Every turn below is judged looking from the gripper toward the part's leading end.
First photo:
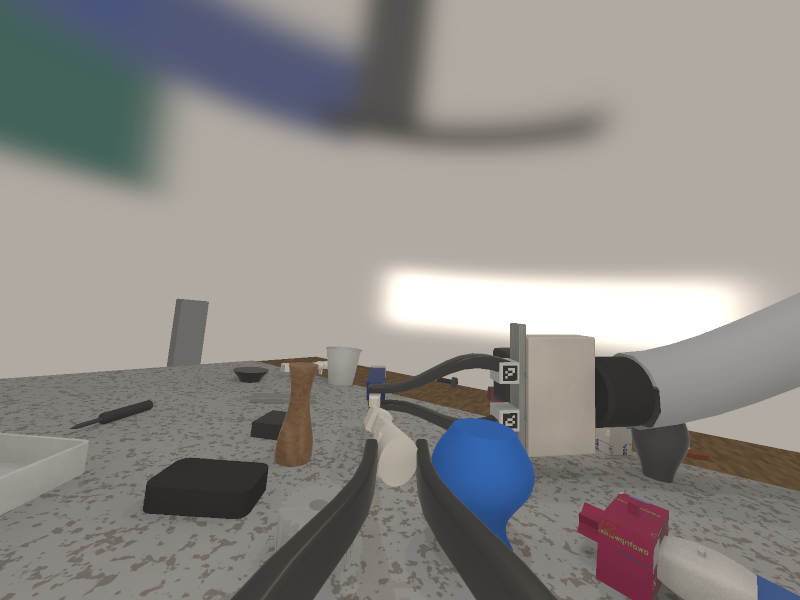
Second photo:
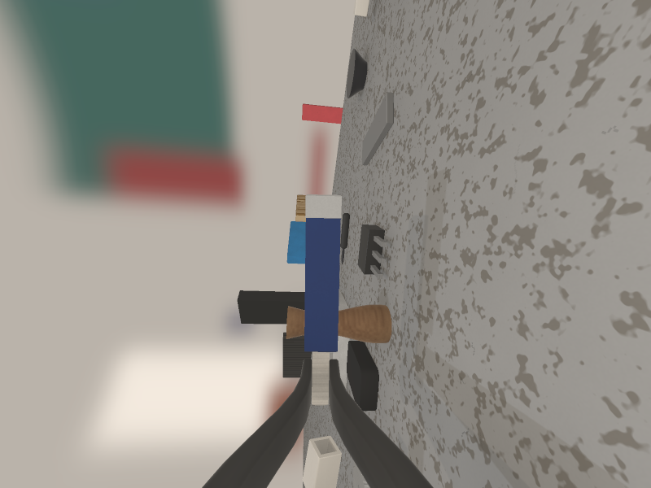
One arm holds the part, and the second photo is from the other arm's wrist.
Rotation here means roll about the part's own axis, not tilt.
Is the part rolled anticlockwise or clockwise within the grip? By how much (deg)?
Clockwise, 24 deg
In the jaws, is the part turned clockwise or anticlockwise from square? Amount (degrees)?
Clockwise, 24 deg
